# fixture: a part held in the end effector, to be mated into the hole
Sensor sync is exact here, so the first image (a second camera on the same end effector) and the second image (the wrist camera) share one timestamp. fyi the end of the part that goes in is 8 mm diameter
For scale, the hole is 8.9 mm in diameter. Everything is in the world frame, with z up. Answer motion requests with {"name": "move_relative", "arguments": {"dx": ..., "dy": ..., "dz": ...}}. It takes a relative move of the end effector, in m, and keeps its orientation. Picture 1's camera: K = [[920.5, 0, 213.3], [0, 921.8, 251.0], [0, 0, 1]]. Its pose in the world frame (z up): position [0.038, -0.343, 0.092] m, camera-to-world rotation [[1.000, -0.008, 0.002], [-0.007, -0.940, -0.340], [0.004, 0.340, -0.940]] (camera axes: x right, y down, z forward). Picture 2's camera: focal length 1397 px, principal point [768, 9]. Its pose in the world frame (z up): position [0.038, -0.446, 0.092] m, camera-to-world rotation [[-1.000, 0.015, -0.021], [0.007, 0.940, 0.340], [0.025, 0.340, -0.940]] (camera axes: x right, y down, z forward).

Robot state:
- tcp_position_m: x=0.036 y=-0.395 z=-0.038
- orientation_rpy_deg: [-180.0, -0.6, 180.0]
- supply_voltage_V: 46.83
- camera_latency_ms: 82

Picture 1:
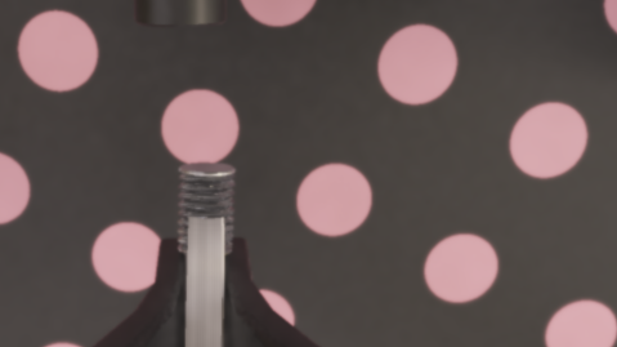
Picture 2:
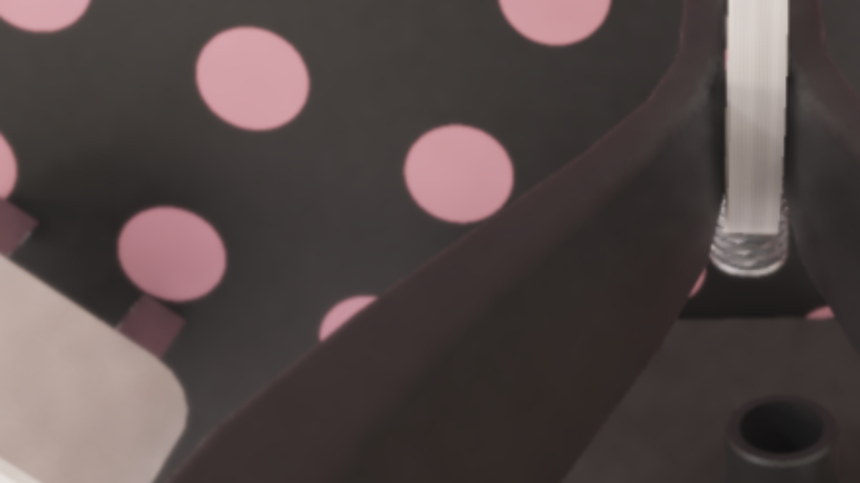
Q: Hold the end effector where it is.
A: {"name": "move_relative", "arguments": {"dx": 0.000, "dy": 0.000, "dz": 0.000}}
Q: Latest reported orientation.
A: [-180.0, -0.6, 180.0]
